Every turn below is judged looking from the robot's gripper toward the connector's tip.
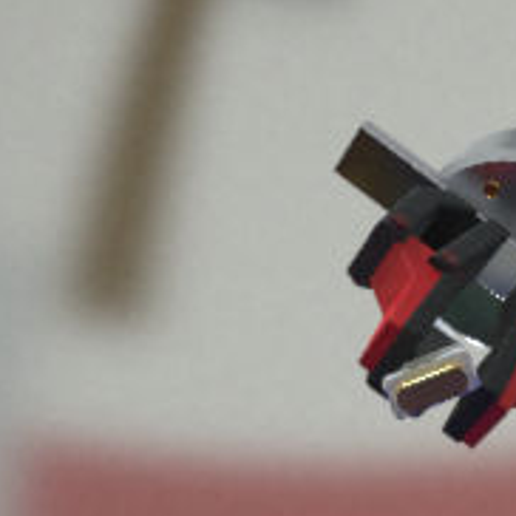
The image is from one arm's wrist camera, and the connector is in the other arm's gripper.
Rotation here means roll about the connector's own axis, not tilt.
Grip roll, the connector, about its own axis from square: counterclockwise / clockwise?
counterclockwise
